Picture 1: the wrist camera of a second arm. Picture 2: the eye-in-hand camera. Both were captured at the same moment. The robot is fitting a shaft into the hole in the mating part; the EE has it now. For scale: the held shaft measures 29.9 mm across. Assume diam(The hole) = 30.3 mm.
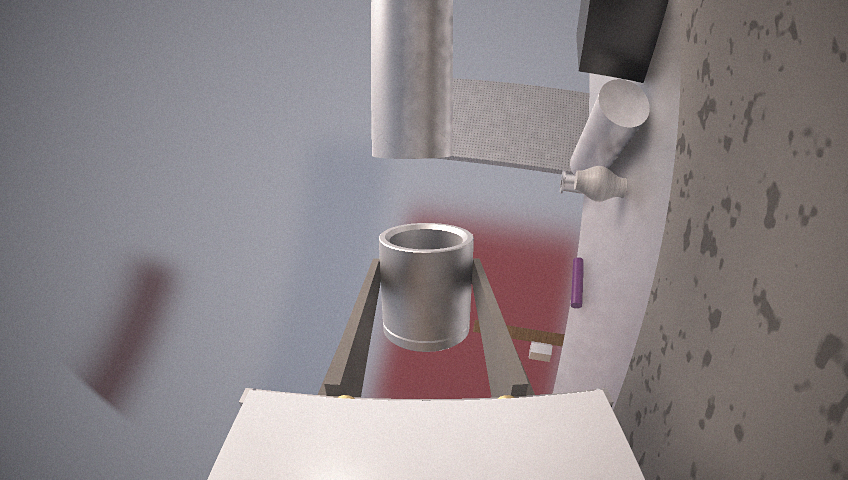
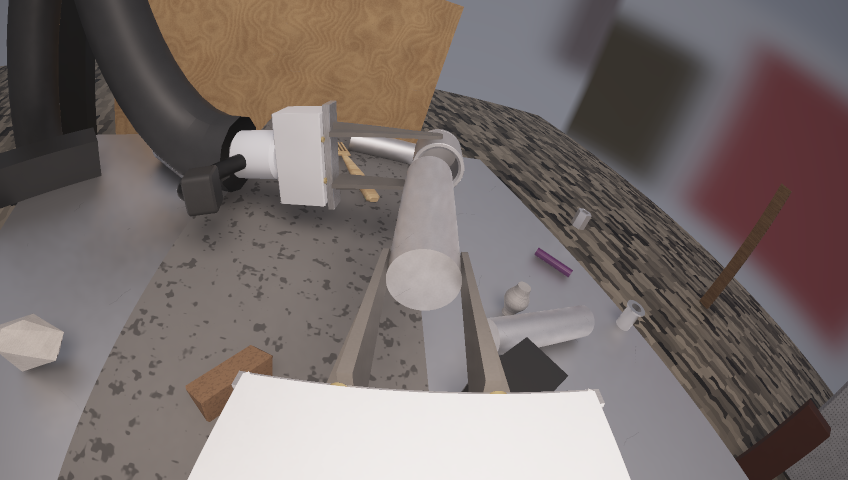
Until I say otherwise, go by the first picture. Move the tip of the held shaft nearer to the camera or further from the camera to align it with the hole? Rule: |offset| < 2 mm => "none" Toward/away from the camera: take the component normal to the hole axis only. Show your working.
The first picture: tip at [412, 154], hole at [426, 235]
The second picture: tip at [429, 177], hole at [438, 168]
Let g be the gap along the axis, d the offset away from the first picture's camera, and s the offset to the right in the first picture
s ≈ -5.3 mm
In the first picture it looks 30.1 mm out along the axis: 0.95 g + 0.3 d + 0.01 s = 30.1
In the second picture it looks -5.8 mm across the axis (right is positive): 1.0 d - 0.05 s = -5.8
Solving: g = 33.7 mm, d = -6.1 mm
Answer: Further
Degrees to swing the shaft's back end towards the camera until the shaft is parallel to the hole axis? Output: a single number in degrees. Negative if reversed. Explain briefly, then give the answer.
If it were straight, the shaft would be seen about 85° from end-on
It's seen about 85° from end-on
Its back end leans 85 - 85 = 0°
Answer: 0
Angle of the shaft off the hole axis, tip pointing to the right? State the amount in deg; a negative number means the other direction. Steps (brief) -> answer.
Tip at [412, 154]
50 mm back along its center line: [412, 23]
If it were straight, that would be at [412, 23]
The difference has a component of 0.0 px to the right
At about 2.74 px/mm, that's 0.0 / 2.74 = 0.0 mm
Its back end leans asin(0.0 / 50) = 0° that way
Answer: 0
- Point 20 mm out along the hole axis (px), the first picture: [426, 187]
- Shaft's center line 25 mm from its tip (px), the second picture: [428, 192]
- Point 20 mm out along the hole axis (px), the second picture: [438, 178]
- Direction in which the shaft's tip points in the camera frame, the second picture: [0.03, -0.51, 0.86]
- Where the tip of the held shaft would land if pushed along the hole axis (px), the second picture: [430, 161]
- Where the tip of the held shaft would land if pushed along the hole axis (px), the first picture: [413, 240]
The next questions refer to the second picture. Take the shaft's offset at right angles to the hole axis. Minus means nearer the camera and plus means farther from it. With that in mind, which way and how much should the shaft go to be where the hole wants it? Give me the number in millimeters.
+5.4 mm
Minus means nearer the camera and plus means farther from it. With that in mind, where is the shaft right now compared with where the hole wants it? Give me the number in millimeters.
-5.4 mm
